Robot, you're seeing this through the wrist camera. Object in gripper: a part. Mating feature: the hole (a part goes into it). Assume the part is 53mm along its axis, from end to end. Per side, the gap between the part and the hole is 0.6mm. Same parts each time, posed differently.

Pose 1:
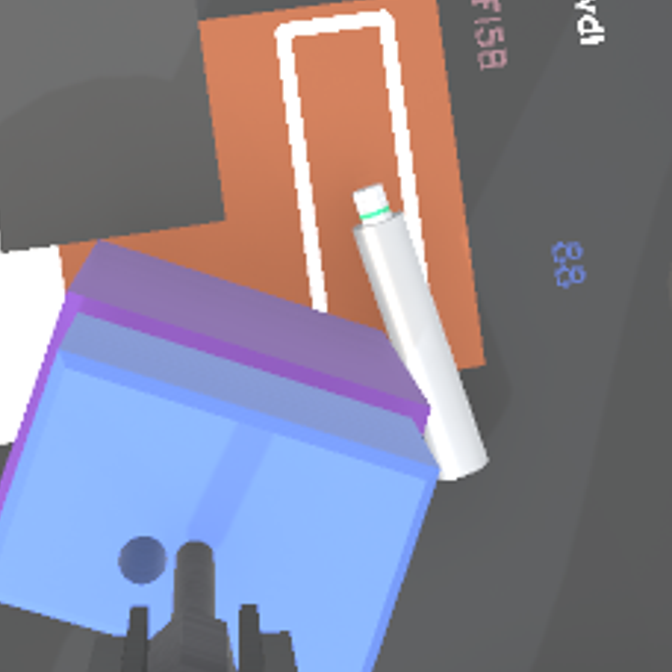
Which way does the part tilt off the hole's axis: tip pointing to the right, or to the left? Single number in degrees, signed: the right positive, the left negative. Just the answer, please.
0.0
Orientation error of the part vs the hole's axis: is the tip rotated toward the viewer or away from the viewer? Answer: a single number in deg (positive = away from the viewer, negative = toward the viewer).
0.0

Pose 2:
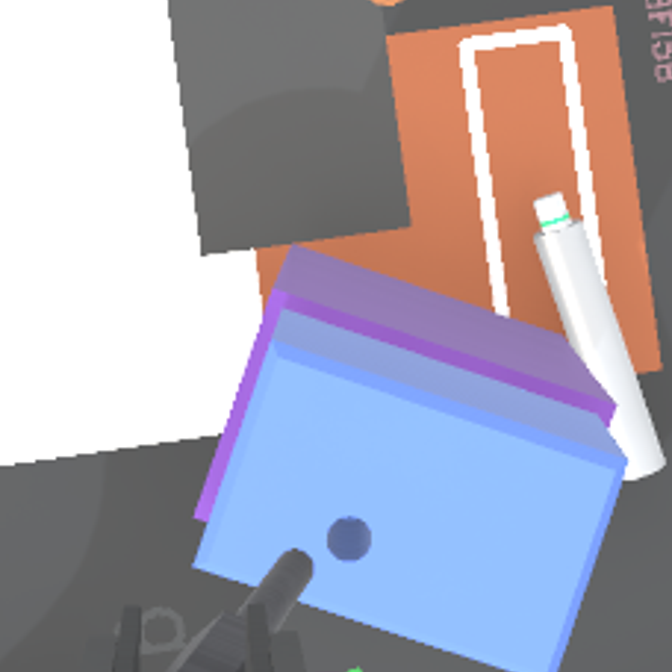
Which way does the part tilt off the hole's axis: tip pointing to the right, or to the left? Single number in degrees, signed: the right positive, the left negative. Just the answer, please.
9.5
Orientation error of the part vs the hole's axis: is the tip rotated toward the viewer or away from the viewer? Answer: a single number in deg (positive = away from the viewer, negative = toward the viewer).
0.0

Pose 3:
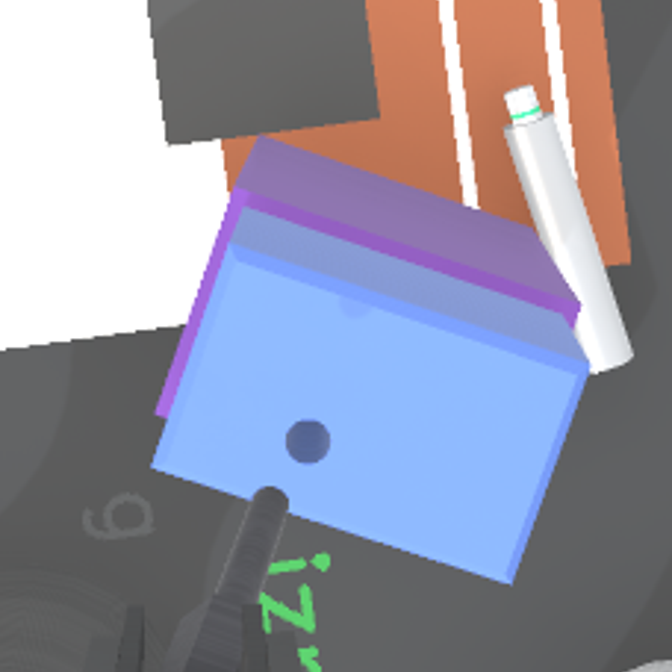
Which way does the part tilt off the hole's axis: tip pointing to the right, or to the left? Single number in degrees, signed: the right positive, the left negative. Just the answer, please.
5.6
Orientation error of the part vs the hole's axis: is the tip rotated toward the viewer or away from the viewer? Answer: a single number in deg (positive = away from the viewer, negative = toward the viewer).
-6.0

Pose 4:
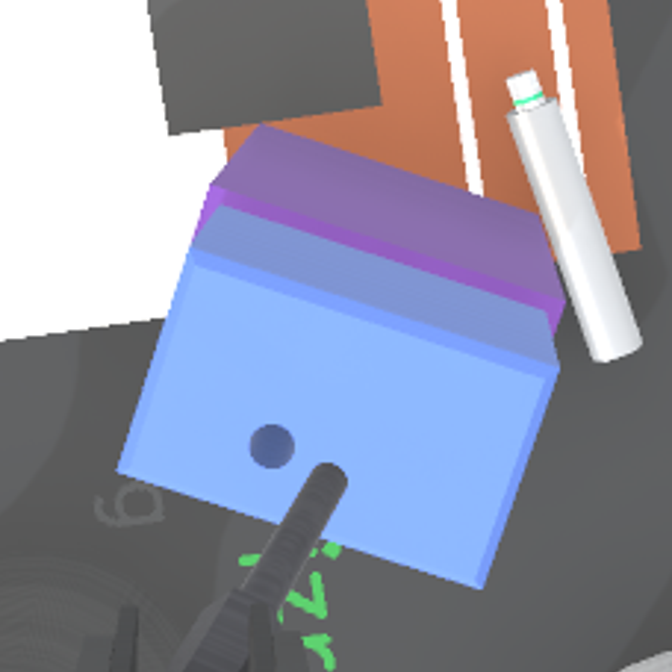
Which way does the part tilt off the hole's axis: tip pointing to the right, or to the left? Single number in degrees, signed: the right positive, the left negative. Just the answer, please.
9.9
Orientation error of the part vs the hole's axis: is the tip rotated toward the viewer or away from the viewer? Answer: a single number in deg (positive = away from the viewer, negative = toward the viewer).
-11.7

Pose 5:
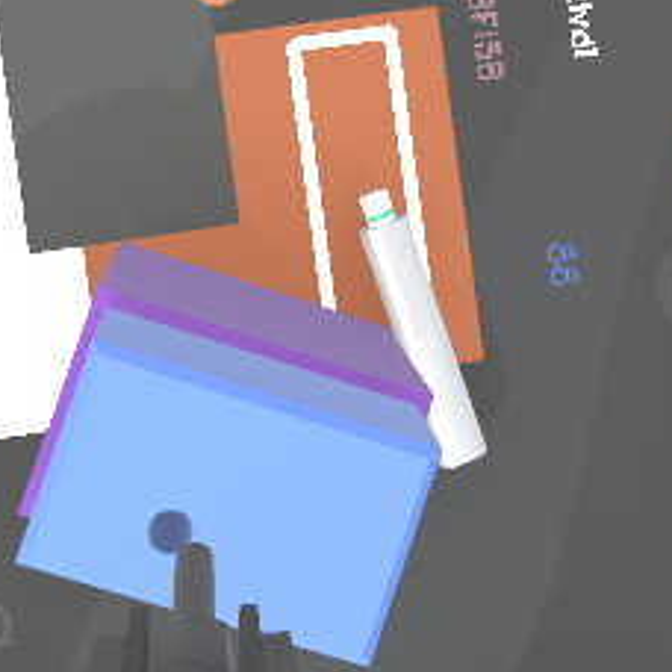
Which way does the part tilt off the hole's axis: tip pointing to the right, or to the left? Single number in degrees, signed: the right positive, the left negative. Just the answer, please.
0.0
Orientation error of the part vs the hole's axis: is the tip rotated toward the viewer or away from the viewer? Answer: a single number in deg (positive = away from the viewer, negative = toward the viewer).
0.0
